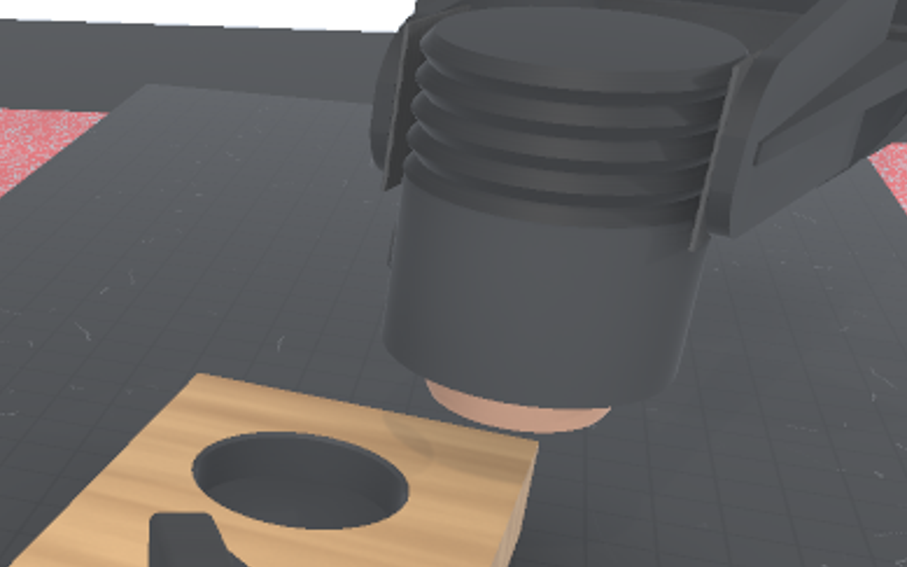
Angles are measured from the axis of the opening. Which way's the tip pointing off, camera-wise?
Away from the camera.
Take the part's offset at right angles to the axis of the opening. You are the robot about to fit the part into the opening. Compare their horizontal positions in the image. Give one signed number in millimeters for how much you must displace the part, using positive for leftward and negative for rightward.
+29 mm
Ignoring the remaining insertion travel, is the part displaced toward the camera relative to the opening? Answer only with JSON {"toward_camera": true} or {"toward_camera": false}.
{"toward_camera": false}
